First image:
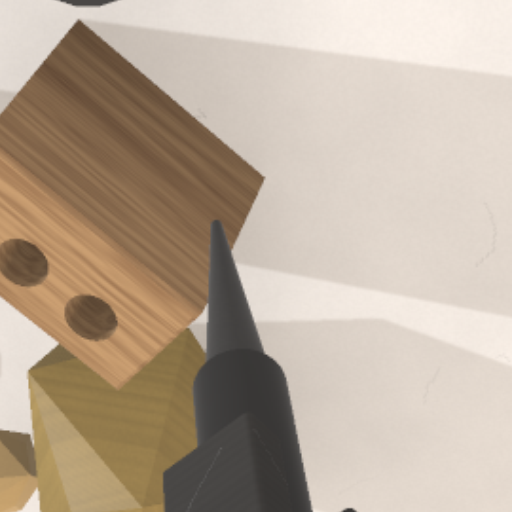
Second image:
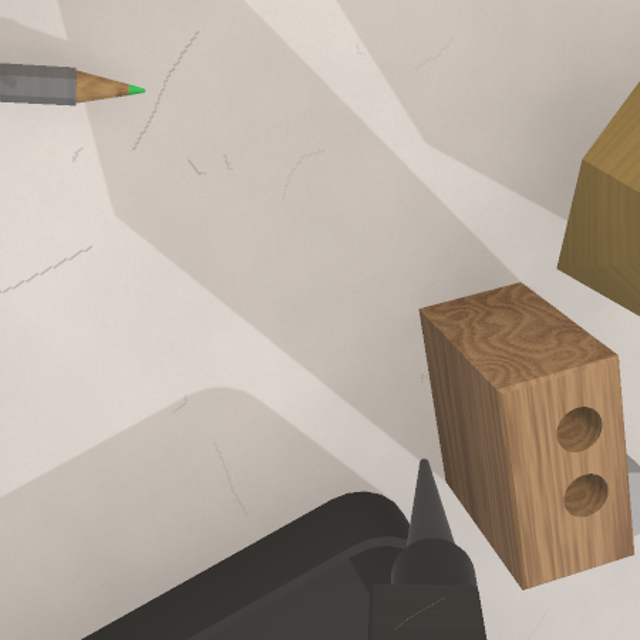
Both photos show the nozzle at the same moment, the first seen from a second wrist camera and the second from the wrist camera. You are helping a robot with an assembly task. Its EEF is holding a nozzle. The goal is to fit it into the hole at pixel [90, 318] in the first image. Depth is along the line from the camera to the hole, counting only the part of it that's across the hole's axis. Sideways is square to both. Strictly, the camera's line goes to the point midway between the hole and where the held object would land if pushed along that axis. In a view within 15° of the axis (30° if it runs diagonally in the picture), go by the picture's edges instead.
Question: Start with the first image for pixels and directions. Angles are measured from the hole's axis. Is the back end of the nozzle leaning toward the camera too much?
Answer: Yes
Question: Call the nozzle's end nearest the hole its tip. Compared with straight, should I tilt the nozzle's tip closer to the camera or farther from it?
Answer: Closer to the camera.
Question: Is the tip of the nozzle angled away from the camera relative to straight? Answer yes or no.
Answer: yes
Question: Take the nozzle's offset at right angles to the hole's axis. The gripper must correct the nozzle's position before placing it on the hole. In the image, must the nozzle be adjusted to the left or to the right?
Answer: To the left
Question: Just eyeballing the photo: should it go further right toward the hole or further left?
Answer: It should go further left.
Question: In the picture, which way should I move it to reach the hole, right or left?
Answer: left
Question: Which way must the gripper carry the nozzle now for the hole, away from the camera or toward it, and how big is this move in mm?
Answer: Away from the camera, 32.3 mm.
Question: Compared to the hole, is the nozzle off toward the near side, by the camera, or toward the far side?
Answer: Toward the near side, 32.3 mm.
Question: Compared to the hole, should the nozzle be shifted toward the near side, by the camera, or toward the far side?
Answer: Toward the far side, 32.3 mm.
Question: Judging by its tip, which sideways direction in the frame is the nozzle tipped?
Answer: Left
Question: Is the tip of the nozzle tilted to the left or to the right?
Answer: The tip is tilted to the left.
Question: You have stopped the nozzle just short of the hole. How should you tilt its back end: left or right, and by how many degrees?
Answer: Left, 14°
